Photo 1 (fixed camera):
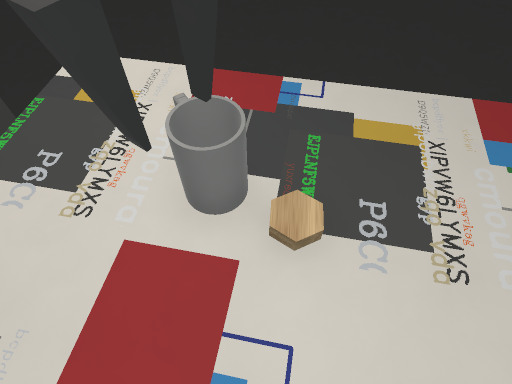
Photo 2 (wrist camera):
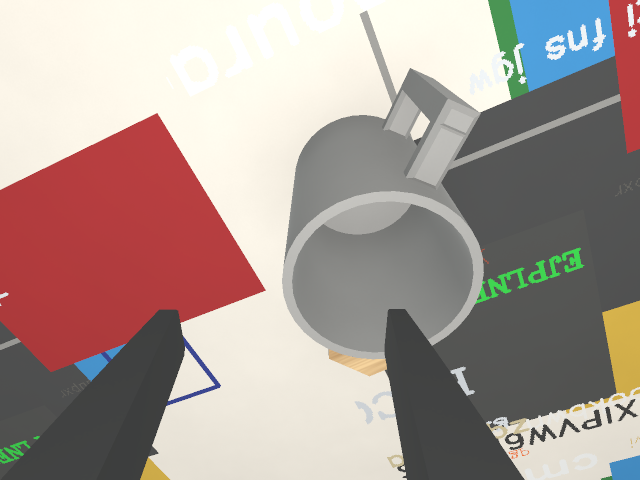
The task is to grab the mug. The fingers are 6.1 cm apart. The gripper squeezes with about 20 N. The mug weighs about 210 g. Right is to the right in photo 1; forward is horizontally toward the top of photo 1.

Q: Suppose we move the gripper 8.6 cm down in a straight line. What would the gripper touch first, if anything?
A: Nothing
